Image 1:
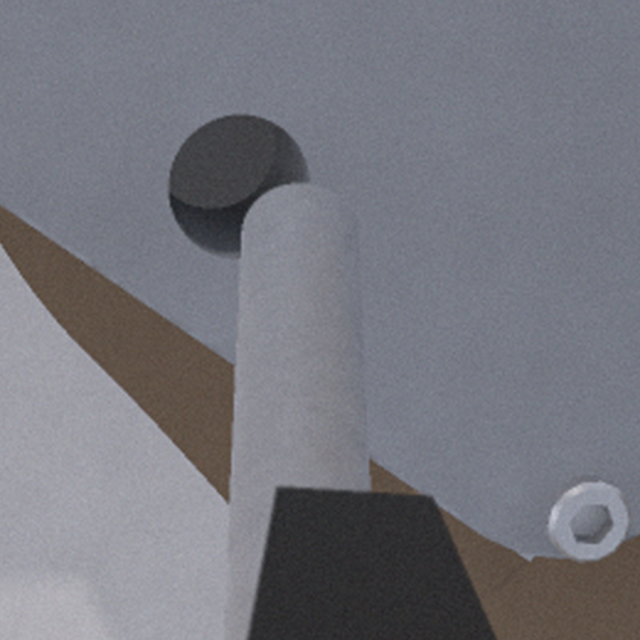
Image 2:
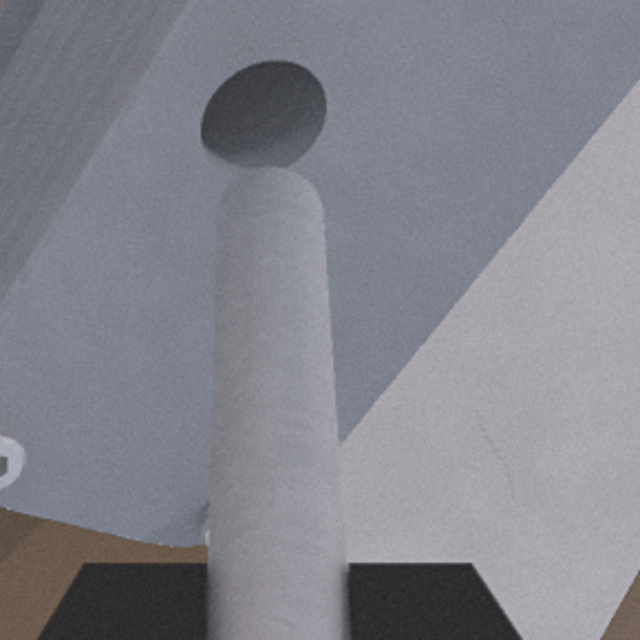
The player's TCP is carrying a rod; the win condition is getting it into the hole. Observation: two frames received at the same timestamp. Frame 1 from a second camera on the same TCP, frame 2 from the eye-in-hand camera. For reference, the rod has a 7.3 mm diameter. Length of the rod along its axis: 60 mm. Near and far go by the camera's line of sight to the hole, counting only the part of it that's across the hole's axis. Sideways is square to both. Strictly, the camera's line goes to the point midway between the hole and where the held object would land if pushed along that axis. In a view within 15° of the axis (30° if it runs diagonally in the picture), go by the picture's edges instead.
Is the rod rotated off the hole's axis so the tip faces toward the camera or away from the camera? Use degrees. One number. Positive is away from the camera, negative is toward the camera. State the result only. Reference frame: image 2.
15

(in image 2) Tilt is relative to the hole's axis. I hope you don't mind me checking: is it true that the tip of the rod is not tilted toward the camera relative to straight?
Yes

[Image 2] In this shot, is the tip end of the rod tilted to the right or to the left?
It's tilted to the right.

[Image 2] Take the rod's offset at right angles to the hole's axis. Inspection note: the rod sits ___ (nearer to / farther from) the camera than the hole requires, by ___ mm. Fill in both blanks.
Farther from, 2.3 mm

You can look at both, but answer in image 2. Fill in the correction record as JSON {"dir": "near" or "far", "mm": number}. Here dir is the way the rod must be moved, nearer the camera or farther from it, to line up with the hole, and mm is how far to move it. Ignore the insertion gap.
{"dir": "near", "mm": 2.3}
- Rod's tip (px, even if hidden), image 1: [300, 230]
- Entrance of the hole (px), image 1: [239, 188]
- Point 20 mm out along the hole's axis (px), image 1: [285, 262]
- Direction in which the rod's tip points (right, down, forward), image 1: [0.00, -0.69, 0.73]
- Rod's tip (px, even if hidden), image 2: [269, 209]
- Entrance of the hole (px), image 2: [264, 120]
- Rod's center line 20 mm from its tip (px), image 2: [273, 377]
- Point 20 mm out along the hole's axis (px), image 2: [363, 300]
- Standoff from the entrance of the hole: 5.7 mm
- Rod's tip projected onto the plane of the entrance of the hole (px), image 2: [244, 161]
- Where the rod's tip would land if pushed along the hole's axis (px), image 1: [286, 210]

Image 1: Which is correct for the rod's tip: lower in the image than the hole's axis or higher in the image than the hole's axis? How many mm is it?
1.5 mm lower
